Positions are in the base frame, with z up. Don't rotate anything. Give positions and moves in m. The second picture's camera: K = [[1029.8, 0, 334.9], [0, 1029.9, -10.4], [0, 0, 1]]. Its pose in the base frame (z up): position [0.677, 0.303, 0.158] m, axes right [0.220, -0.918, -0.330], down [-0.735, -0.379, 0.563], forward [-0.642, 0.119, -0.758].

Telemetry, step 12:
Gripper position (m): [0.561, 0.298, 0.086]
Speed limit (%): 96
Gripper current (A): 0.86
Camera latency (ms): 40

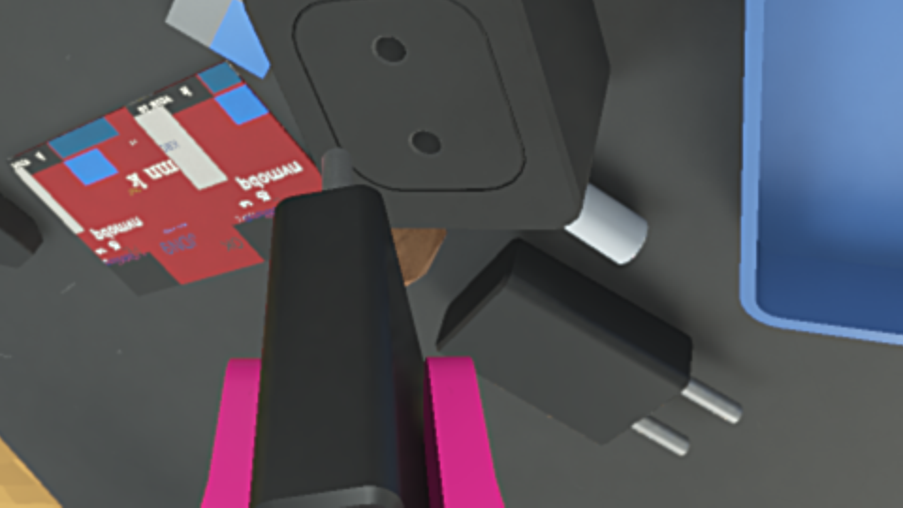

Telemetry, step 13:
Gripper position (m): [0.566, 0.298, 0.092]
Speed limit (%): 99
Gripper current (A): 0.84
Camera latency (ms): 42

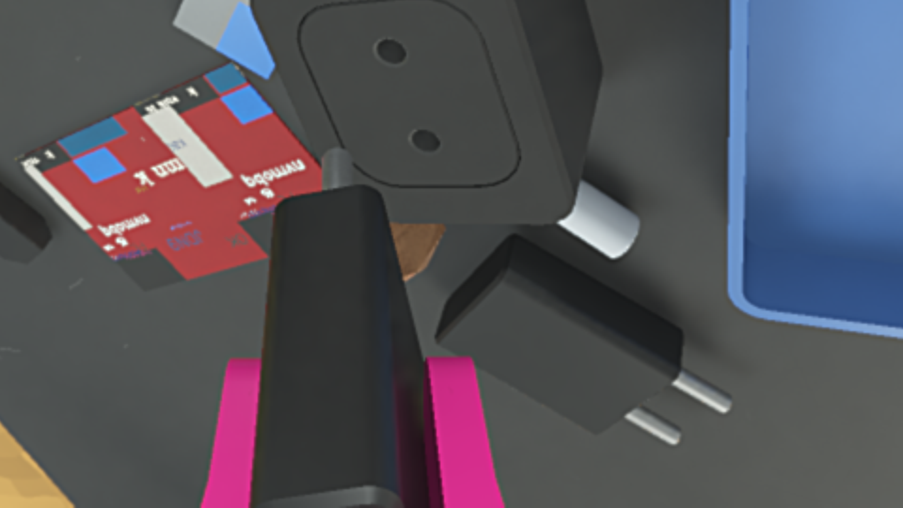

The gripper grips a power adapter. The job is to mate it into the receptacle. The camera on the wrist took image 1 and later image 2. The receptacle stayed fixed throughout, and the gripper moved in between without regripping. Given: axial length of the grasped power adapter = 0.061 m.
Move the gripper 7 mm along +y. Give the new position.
[0.566, 0.305, 0.092]
